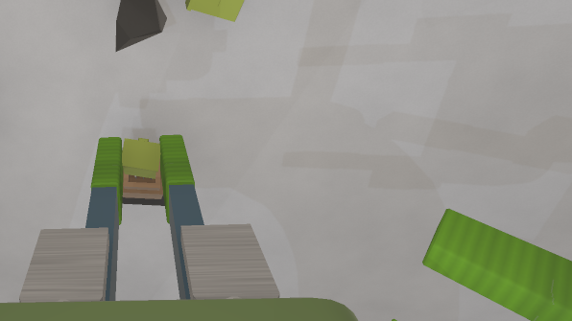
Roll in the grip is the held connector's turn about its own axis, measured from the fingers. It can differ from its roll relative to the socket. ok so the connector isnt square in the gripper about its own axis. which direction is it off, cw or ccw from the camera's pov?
cw
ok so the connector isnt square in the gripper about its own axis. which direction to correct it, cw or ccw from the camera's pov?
ccw
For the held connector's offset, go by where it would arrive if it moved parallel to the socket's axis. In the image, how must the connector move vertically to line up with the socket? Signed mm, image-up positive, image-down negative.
+1.5 mm
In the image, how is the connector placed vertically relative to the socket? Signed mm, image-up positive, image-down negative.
-1.5 mm
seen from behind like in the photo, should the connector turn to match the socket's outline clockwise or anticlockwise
anticlockwise
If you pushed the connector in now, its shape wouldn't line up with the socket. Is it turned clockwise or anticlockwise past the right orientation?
It's turned clockwise past it.
